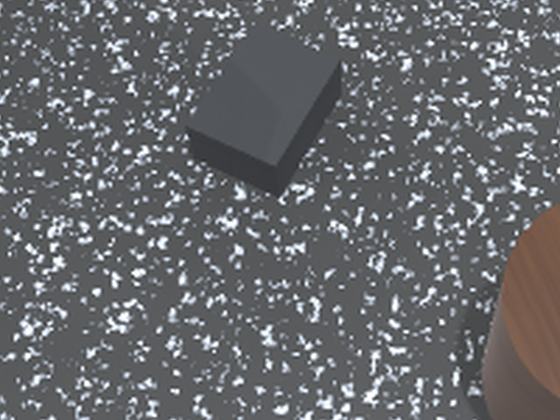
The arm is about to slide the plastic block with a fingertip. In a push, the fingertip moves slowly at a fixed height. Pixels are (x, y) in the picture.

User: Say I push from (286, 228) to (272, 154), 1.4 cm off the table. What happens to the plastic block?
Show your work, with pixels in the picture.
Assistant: In the picture, it goes mostly up.
The center of mass is at (266, 109). Projected to the push's height, it's at (266, 102).
The push's line passes through the center of mass.
Pushing up, through the center of mass, slides it with almost no turn.
Answer: It slides along with almost no turn.
